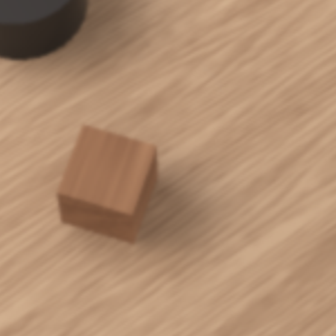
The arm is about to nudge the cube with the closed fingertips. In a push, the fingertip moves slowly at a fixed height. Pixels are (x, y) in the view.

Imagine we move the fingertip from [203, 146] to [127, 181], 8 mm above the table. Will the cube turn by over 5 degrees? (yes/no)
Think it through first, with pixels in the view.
In the view, it goes mostly left.
The center of mass is at [108, 184]. Projected to the push's height, it's at [109, 192].
The push's line passes through the center of mass.
Pushing left, through the center of mass, slides it with almost no turn.
Answer: no
